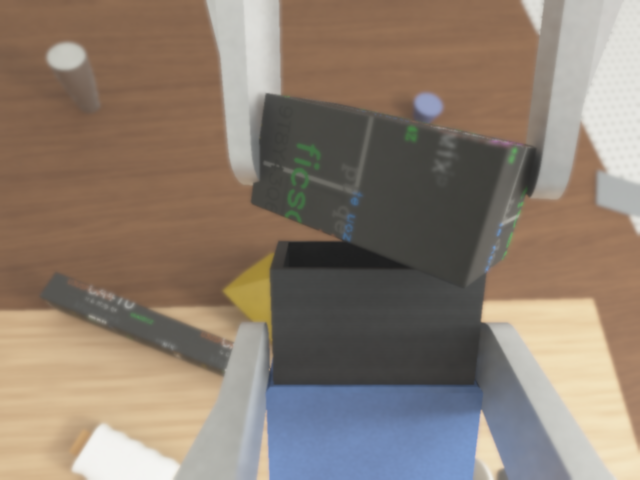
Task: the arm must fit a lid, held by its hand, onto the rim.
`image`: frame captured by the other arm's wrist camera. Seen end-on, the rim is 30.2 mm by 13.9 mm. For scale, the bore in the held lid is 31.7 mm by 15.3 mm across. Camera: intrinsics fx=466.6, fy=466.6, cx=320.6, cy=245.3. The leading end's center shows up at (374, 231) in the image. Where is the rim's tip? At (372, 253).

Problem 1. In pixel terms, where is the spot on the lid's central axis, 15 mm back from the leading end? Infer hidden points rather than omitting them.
(398, 130)
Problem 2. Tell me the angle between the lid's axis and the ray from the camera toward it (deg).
74°
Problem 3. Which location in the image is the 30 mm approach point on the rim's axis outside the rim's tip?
(380, 40)
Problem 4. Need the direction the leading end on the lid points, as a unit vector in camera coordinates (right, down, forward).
[-0.18, 0.93, 0.32]
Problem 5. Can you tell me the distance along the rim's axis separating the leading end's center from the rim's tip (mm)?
4 mm
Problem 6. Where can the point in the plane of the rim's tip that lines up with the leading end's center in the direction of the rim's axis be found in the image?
(373, 254)
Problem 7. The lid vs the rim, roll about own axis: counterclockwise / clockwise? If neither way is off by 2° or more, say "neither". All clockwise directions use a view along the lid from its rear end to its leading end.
Clockwise
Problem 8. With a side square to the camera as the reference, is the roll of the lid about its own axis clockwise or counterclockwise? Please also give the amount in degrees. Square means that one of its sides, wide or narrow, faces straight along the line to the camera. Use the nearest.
Clockwise, 26°
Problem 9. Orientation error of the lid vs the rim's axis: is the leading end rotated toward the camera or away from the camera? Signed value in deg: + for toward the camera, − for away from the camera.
-1
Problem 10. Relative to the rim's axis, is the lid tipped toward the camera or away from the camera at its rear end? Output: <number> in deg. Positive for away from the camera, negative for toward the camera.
-1
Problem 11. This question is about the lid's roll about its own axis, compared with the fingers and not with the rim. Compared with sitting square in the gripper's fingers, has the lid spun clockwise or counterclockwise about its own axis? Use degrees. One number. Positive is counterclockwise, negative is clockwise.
-21
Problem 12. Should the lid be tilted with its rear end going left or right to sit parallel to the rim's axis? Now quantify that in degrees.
Left, 11°
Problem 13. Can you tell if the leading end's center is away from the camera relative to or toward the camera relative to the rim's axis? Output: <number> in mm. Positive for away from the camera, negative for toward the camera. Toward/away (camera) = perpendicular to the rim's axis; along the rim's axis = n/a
-1
